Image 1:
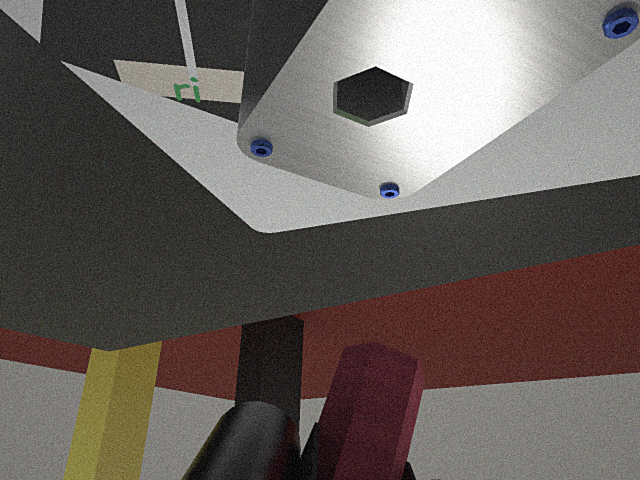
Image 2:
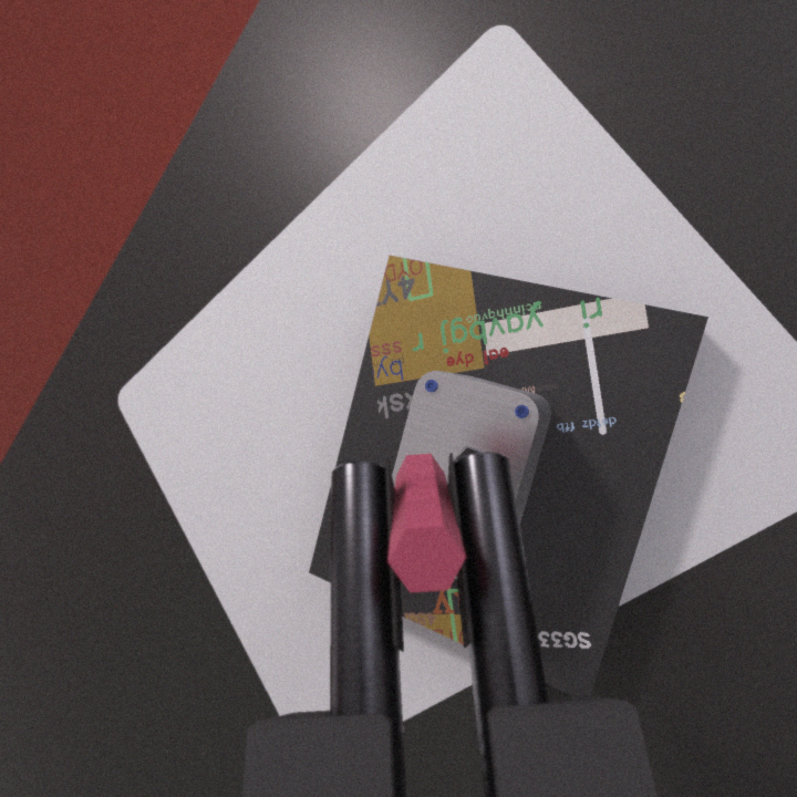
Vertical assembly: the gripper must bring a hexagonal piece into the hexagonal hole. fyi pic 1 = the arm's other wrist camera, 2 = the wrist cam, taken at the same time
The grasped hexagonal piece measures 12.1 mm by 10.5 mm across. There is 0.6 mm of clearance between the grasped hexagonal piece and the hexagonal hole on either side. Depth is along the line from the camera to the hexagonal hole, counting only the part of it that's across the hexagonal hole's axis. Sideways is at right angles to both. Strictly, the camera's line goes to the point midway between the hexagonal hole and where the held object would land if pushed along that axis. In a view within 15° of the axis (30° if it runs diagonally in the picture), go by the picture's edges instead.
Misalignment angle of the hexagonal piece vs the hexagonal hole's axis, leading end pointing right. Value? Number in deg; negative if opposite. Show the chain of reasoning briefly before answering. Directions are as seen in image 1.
Leading end at (384, 364)
10 mm back along its center line: (364, 434)
If it were straight, that would be at (386, 441)
The difference has a component of 21.7 px left
At about 7.83 px/mm, that's 21.7 / 7.83 = 2.8 mm
Its rear end leans asin(2.8 / 10) = 16° that way, so its leading end points right
Answer: 16
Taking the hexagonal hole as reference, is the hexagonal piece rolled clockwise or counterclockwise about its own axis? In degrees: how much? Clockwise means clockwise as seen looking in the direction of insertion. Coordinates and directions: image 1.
counterclockwise, 19 degrees
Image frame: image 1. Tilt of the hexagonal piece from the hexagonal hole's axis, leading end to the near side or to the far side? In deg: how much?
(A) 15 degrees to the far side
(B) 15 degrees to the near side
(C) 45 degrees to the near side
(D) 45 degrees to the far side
A
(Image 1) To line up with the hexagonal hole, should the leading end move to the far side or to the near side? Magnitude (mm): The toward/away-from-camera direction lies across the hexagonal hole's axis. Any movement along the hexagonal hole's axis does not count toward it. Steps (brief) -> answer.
Image 1: leading end at (384, 364), hexagonal hole at (371, 98)
Image 2: leading end at (420, 475), hexagonal hole at (471, 468)
Let g be the gap along the axis, d the offset away from image 1's camera, and s the offset to the right in image 1
s ≈ 1.0 mm
In image 1 it looks 35.5 mm out along the axis: 0.76 g + 0.65 d - 0.01 s = 35.5
In image 2 it looks -4.3 mm across the axis (down is positive): -0.99 d - 0.16 s = -4.3
Solving: g = 43.1 mm, d = 4.2 mm
Answer: near side, 4.2 mm
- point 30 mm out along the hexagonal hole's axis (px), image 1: (374, 264)
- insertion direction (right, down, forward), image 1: [0.03, -0.90, 0.43]
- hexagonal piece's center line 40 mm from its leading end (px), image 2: (425, 539)
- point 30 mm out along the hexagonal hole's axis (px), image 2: (444, 482)
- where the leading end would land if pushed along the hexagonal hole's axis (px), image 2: (464, 457)
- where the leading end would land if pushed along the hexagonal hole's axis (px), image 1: (378, 114)
